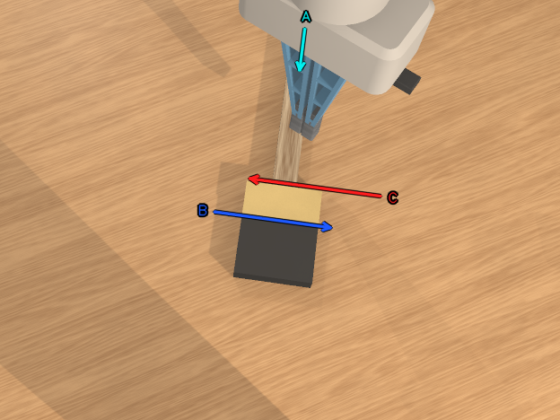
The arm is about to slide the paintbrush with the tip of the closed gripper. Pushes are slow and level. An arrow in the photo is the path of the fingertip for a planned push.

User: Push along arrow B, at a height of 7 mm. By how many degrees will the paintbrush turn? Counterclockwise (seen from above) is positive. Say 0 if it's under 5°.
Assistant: 36
